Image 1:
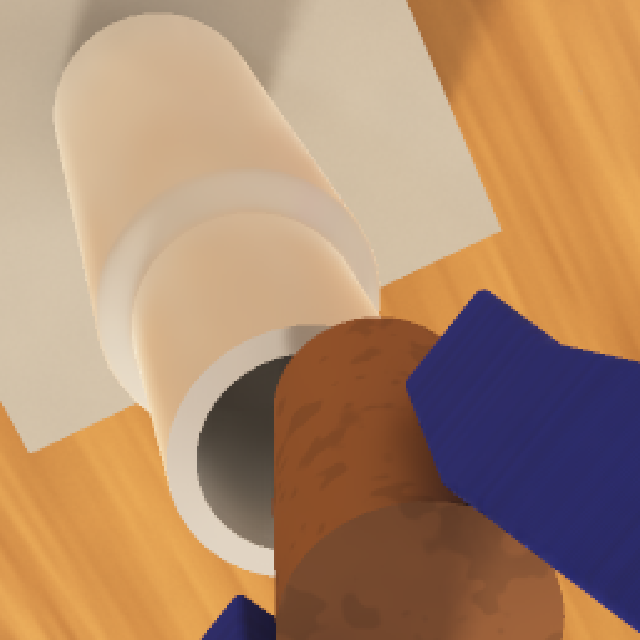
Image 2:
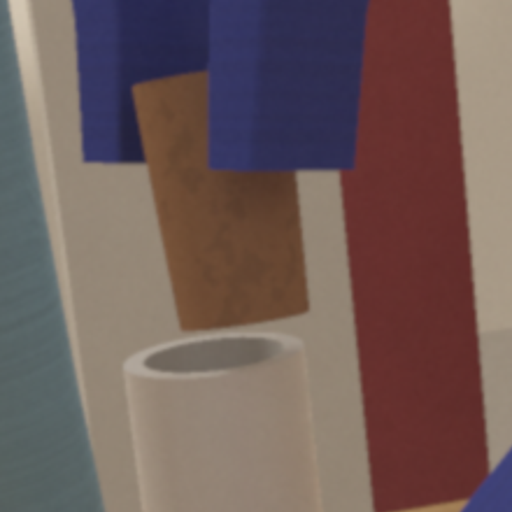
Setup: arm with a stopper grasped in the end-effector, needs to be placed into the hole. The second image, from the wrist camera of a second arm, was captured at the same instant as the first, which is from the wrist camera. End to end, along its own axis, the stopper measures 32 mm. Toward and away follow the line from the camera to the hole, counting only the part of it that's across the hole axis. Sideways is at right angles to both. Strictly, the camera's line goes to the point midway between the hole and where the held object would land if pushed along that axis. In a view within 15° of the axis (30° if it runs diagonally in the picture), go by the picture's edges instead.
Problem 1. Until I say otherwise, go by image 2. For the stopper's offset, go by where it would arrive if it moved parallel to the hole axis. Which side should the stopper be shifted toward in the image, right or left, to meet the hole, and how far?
Left, 4.6 mm
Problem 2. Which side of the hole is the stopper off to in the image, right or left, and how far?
Right, 4.6 mm
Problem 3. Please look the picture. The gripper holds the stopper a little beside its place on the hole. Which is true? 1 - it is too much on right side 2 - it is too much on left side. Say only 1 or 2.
1
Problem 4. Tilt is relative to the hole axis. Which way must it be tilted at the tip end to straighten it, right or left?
left
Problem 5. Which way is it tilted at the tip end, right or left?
right
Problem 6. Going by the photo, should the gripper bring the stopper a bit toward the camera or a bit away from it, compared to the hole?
A bit away from the camera, 6.7 mm.
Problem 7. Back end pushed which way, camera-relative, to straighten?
Toward the camera.
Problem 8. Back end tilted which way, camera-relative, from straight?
Away from the camera.
